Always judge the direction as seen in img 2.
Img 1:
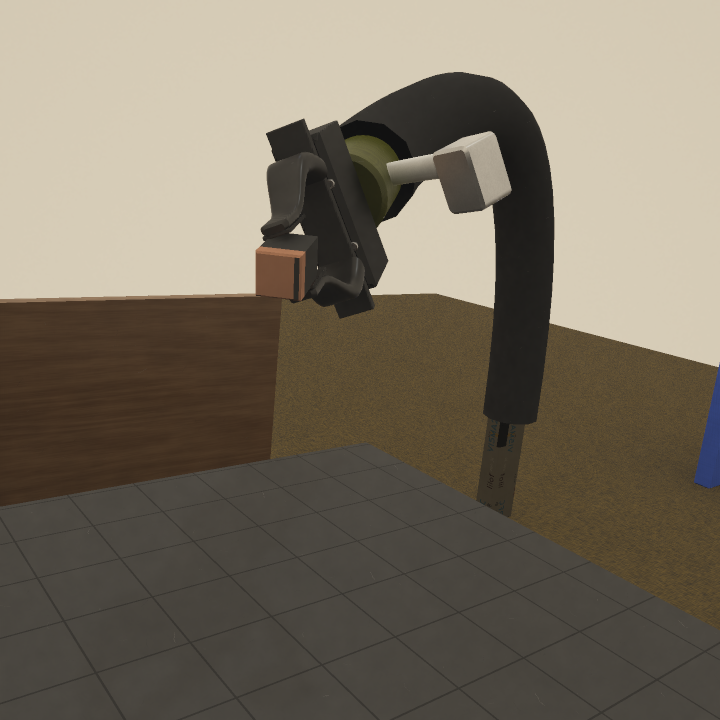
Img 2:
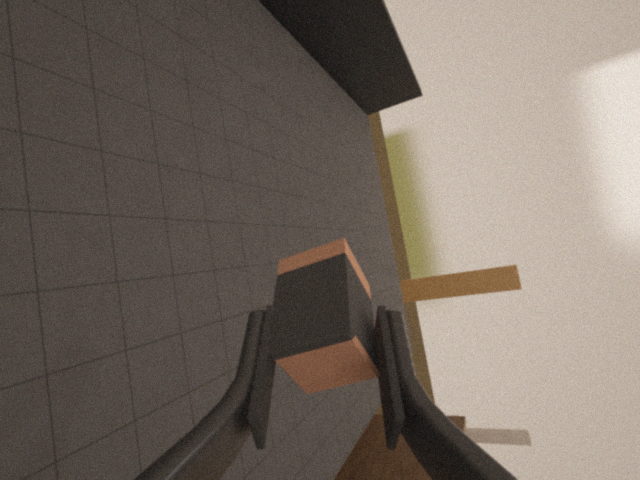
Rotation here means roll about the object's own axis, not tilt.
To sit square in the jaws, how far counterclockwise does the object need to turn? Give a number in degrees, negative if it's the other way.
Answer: -24
